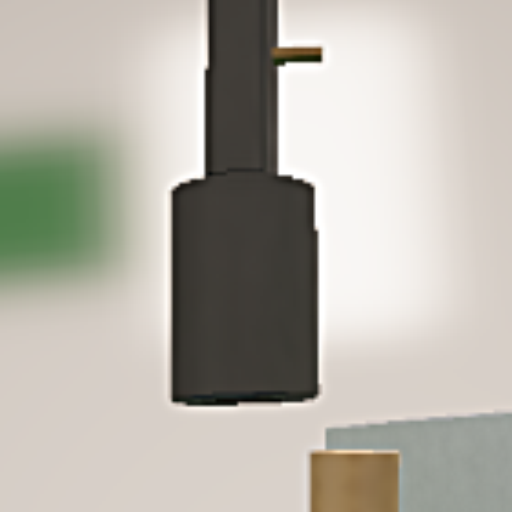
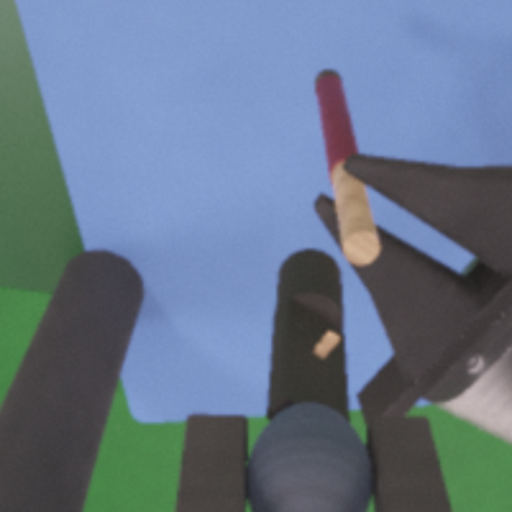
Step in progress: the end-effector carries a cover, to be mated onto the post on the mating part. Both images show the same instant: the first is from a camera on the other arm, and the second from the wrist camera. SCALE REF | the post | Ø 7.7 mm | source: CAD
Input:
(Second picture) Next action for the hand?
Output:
Tilt the cover's tail end 2° right, pivoting on its leading end. Move the cover 11.7 mm right and 2.5 mm to the near side. Then push it straight on.
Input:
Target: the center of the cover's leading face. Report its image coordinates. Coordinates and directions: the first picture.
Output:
[245, 400]
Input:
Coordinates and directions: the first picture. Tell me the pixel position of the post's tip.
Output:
[354, 451]
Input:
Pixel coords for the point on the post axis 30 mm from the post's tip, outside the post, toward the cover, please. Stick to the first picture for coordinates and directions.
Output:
[358, 113]
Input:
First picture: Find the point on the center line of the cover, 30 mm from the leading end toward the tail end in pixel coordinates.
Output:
[243, 96]
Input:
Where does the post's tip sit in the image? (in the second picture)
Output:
[361, 248]
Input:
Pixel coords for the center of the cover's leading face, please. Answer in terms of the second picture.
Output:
[309, 277]
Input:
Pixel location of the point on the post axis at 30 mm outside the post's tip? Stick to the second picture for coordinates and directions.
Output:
[375, 318]
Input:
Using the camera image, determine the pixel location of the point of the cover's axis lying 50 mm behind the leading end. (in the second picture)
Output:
[309, 415]
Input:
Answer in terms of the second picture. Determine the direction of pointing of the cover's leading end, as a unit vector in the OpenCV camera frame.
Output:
[0.05, -0.58, 0.81]
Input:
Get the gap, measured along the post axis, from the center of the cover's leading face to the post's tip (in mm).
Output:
4.5 mm
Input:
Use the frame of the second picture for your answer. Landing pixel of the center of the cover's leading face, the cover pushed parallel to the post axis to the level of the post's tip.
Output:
[308, 267]
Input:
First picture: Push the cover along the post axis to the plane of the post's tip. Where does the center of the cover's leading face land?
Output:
[245, 449]
